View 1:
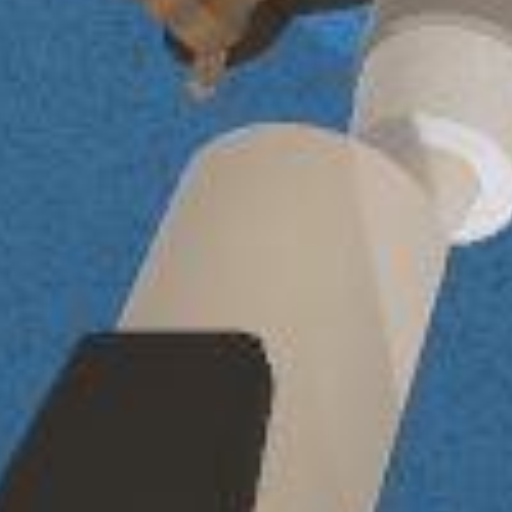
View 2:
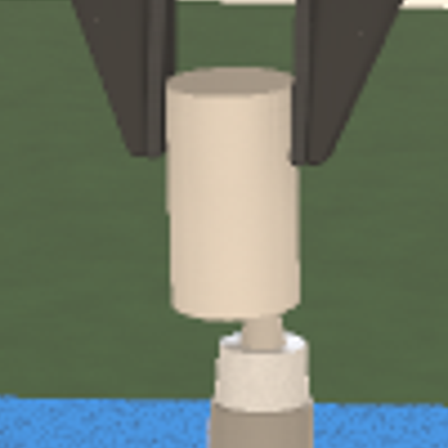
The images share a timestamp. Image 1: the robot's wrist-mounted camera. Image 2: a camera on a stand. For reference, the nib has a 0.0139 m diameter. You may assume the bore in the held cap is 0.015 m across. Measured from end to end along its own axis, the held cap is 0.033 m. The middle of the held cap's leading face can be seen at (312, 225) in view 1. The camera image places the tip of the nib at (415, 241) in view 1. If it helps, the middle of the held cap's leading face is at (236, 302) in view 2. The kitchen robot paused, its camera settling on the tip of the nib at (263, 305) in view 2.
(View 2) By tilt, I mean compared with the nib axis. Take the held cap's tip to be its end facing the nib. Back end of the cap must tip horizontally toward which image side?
Right
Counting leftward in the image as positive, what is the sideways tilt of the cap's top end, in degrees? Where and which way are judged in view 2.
2.3°
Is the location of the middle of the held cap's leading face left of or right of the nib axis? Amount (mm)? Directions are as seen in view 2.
left, 4.0 mm
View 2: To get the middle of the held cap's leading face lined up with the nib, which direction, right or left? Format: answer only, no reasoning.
right
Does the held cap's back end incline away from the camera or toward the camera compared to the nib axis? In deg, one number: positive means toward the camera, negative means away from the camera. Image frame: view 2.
1.3
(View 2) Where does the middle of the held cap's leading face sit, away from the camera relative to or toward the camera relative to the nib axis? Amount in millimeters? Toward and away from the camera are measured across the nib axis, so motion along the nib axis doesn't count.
toward, 5.7 mm
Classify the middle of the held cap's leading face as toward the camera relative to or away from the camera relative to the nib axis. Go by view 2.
toward
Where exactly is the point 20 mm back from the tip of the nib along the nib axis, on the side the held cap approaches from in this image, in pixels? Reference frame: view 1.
(355, 480)
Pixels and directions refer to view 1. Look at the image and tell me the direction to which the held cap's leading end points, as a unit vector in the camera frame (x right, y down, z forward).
[0.13, -0.68, 0.72]
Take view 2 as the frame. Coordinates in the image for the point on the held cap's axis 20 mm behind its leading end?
(232, 170)
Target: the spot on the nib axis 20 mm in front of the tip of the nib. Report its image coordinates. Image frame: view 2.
(265, 173)
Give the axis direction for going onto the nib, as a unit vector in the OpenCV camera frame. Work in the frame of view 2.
[-0.05, 0.98, 0.20]
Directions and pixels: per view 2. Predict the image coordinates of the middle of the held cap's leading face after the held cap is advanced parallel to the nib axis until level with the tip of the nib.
(235, 315)
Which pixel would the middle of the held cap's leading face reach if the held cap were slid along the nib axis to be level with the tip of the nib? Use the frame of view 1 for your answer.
(318, 204)
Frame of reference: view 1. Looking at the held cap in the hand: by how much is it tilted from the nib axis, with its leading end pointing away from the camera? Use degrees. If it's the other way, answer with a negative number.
1.4
